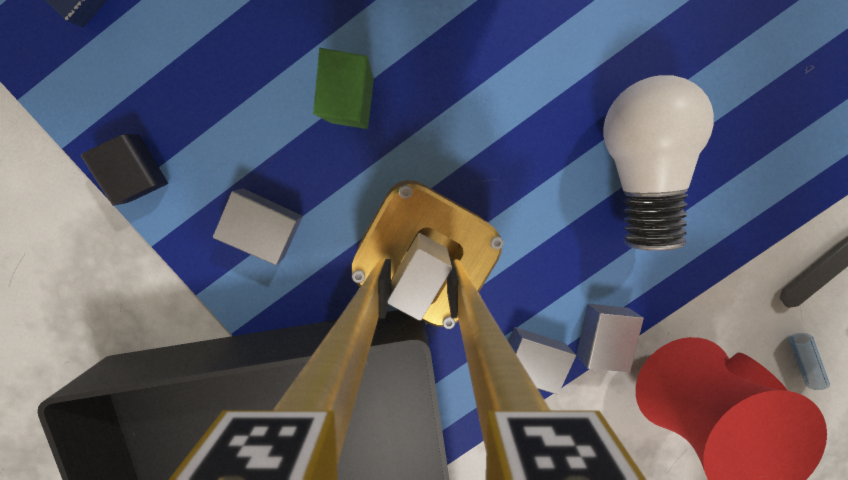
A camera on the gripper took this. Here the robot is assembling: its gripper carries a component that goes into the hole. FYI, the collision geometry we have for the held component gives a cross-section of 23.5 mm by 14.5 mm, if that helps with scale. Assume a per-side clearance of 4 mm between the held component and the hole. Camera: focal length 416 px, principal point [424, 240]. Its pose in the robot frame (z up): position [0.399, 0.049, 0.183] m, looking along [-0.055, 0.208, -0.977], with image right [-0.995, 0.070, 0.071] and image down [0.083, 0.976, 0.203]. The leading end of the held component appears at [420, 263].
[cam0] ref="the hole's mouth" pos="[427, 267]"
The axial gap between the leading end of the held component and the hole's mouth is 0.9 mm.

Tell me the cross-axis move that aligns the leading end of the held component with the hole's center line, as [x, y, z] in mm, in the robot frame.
[-3.1, 2.1, 0.0]

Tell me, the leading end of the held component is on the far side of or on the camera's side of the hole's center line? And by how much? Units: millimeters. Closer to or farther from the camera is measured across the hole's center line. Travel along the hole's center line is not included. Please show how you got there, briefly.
Leading end at [420, 263], hole at [427, 267]
Gap along the axis ≈ 0.9 mm
Pushed straight in, it lands at [419, 263]
Its miss has a component of 5.7 px towards the camera
Scale that way ≈ 2.22 px/mm
Offset = 5.7 / 2.22 = 2.6 mm
Final answer: Camera's side, 2.6 mm

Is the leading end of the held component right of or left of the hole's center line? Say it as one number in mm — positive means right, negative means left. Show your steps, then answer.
Leading end at [420, 263], hole at [427, 267]
Gap along the axis ≈ 0.9 mm
Pushed straight in, it lands at [419, 263]
Its miss has a component of 6.1 px left
Scale that way ≈ 2.31 px/mm
Offset = 6.1 / 2.31 = 2.6 mm
Final answer: -2.6

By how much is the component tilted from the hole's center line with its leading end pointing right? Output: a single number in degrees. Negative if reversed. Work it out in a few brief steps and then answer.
Leading end at [420, 263]
30 mm back along its center line: [419, 285]
If it were straight, that would be at [425, 285]
The difference has a component of 5.7 px left
At about 2.78 px/mm, that's 5.7 / 2.78 = 2.1 mm
Its rear end leans asin(2.1 / 30) = 4° that way, so its leading end points right
Final answer: 4

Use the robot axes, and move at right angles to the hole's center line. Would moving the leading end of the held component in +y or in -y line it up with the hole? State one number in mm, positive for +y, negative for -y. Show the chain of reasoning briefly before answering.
Move right ≈ 2.6 mm, along [-0.98, -0.18, 0.00]
Move away from the camera ≈ 2.6 mm, along [-0.18, 0.98, 0.00]
y: 2.6 × -0.18 + 2.6 × 0.98 = 2.1 mm
Final answer: 2.1

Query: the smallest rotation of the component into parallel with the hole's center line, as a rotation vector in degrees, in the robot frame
[0, -4, 0]

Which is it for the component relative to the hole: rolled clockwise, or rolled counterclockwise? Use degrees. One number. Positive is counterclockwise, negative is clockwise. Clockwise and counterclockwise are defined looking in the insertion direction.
0

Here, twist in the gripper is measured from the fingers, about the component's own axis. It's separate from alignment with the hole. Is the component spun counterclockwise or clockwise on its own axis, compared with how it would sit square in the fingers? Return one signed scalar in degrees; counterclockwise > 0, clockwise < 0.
-30

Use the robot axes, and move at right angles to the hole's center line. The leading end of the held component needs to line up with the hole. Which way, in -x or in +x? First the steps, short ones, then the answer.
Move right ≈ 2.6 mm, along [-0.98, -0.18, 0.00]
Move away from the camera ≈ 2.6 mm, along [-0.18, 0.98, 0.00]
x: 2.6 × -0.98 + 2.6 × -0.18 = -3.0 mm
Final answer: -x
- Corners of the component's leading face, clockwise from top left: [418, 232], [448, 248], [421, 294], [392, 278]
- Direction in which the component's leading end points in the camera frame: [0.00, -0.21, 0.98]
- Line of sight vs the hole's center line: 16°
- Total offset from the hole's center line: 3.7 mm
